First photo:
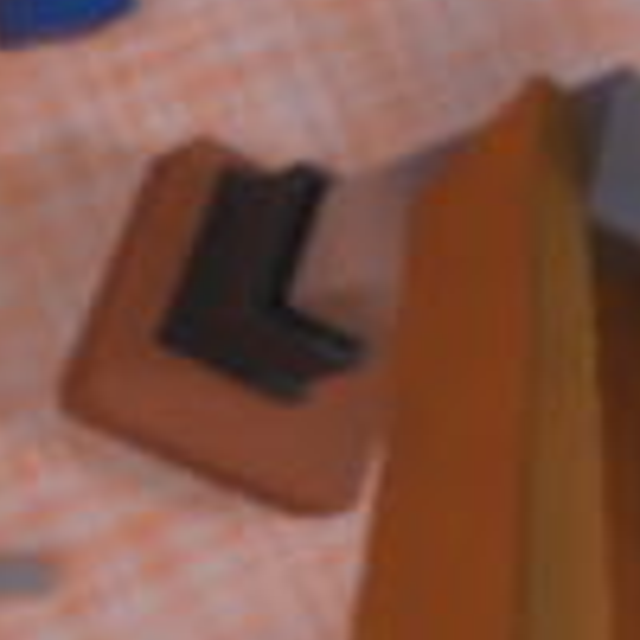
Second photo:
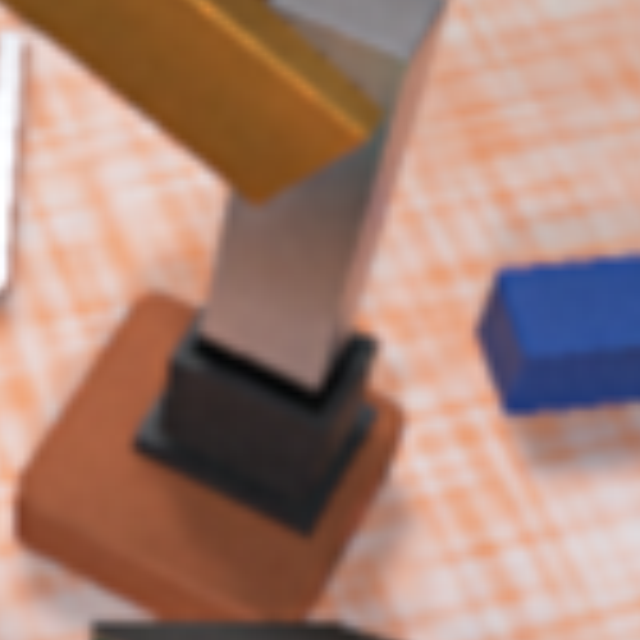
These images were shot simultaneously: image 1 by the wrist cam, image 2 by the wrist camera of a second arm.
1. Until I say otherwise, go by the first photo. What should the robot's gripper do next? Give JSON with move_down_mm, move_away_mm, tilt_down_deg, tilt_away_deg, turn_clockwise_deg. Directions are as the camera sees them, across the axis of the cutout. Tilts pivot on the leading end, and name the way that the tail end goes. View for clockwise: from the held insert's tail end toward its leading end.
{"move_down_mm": -0.3, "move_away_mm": 0.3, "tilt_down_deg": 0, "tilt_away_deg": 0, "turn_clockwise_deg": 0}
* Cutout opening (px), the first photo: (331, 264)
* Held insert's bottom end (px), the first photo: (343, 264)
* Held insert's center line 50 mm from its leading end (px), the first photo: (605, 177)
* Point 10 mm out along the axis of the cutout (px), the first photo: (375, 251)
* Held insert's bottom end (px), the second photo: (276, 331)
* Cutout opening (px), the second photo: (275, 348)
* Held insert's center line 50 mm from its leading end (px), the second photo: (347, 43)
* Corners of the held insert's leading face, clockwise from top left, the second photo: (236, 274), (353, 329), (317, 389), (199, 333)
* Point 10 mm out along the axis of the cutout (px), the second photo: (287, 299)
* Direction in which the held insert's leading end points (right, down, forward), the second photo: [0.01, 0.60, 0.80]
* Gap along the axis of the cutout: 3.2 mm
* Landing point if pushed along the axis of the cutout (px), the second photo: (272, 346)
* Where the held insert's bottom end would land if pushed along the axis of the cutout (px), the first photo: (330, 268)
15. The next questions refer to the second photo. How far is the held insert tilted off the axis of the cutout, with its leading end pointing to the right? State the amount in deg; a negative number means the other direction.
0
